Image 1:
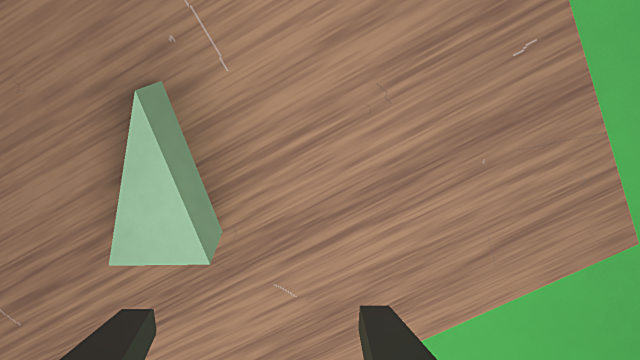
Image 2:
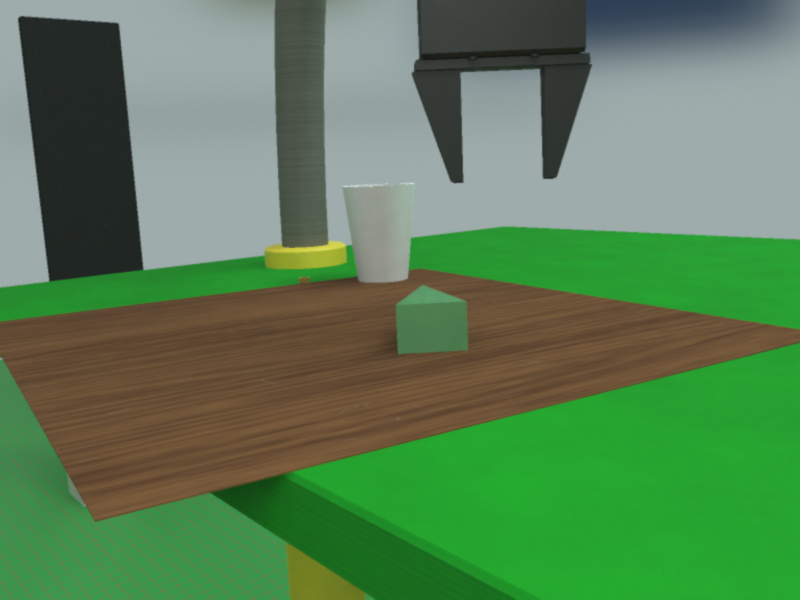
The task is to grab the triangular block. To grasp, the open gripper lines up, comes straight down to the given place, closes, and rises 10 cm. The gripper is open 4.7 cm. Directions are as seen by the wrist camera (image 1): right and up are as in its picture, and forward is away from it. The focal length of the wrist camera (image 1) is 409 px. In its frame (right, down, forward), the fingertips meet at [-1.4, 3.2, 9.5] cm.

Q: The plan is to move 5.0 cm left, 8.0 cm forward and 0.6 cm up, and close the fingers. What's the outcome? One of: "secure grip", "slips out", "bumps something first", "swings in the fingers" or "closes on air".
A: secure grip

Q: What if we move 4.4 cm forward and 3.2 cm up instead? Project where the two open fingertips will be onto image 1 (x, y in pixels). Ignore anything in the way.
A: [207, 179] and [346, 179]

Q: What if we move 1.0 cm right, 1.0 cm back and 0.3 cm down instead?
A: [183, 348] and [409, 344]

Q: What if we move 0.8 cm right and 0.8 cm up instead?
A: [188, 285] and [391, 282]

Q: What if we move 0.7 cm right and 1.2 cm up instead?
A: [185, 264] and [388, 262]

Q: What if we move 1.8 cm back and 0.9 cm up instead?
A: [115, 302] and [368, 298]

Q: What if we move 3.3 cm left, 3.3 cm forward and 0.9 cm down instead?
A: [91, 313] and [244, 311]
